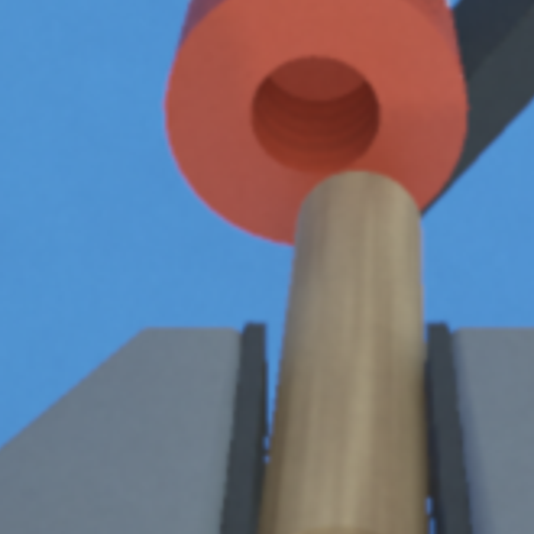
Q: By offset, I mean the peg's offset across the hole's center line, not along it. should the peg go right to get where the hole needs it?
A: no

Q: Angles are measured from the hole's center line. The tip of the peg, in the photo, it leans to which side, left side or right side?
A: right

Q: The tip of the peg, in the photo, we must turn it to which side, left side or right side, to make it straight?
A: left

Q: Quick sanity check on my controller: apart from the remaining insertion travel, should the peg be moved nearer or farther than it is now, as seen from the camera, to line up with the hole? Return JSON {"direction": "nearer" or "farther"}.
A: {"direction": "nearer"}

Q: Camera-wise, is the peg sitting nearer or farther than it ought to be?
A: farther
